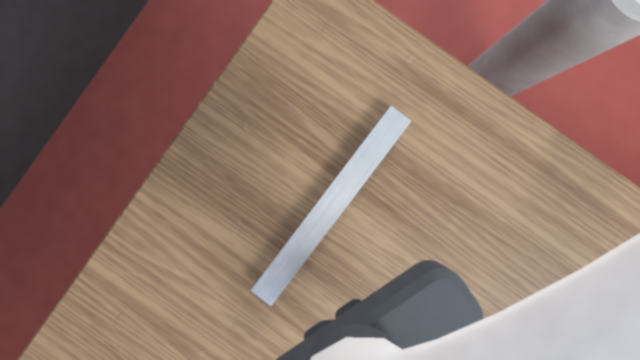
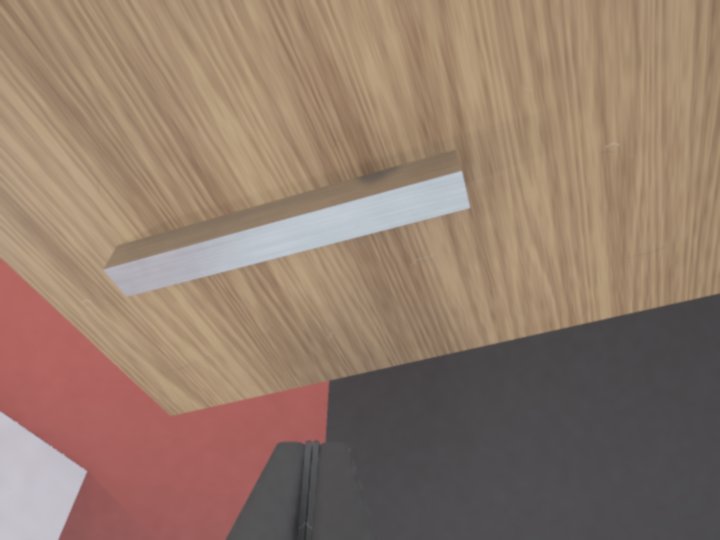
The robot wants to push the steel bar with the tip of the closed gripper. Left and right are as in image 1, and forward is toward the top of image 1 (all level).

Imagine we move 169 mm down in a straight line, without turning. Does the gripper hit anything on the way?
No
